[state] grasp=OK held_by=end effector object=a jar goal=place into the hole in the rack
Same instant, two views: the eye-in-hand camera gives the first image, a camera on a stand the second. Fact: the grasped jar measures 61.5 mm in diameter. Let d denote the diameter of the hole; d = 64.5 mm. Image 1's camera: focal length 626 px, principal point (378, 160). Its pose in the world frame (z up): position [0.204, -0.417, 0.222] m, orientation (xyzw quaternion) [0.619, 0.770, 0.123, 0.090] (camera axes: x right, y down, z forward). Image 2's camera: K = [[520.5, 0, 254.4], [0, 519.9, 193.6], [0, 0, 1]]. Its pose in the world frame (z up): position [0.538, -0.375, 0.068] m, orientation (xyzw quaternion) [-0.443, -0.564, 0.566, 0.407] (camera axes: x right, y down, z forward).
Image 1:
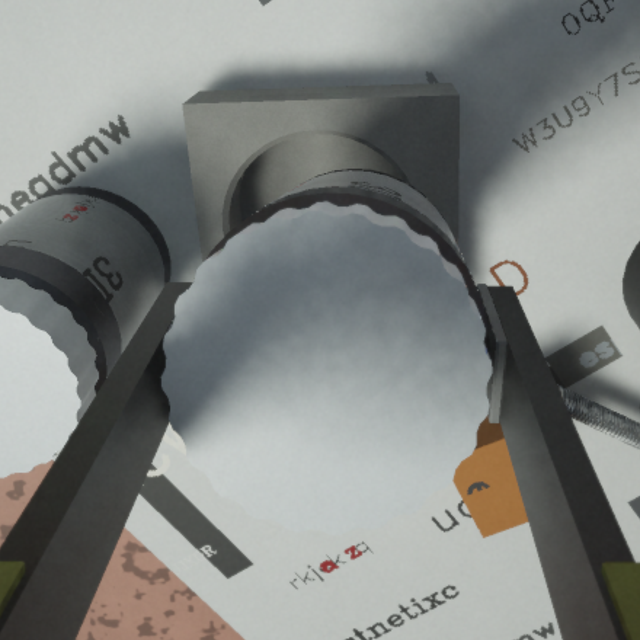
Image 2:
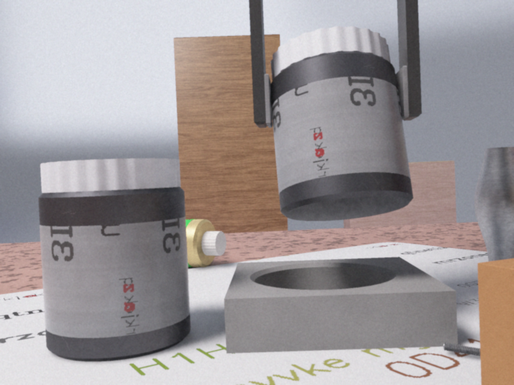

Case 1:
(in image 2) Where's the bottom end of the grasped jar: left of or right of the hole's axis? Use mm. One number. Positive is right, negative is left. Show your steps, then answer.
Leading end at (346, 210), hole at (321, 274)
Gap along the axis ≈ 30.3 mm
Pushed straight in, it lands at (348, 274)
Its miss has a component of 26.9 px right
Scale that way ≈ 2.14 px/mm
Offset = 26.9 / 2.14 = 12.6 mm
So: 12.6
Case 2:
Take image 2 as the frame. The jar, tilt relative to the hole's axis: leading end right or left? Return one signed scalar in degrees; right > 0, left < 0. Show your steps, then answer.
Leading end at (346, 210)
50 mm back along its center line: (334, 110)
If it were straight, that would be at (342, 103)
The difference has a component of 7.3 px left
At about 2.12 px/mm, that's 7.3 / 2.12 = 3.4 mm
Its back end leans asin(3.4 / 50) = 4° that way, so its leading end points right
So: 4
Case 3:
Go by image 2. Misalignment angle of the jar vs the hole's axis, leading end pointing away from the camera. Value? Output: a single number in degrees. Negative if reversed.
-14
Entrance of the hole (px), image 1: (321, 225)
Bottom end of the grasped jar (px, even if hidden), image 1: (356, 270)
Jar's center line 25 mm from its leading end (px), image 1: (349, 292)
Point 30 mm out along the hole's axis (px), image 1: (314, 265)
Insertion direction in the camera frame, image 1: [-0.01, -0.30, 0.95]
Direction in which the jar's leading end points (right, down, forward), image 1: [0.03, -0.06, 1.00]
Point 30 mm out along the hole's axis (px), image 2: (319, 211)
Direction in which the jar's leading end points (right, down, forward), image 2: [0.07, 0.97, -0.22]
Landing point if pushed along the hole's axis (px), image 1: (357, 229)
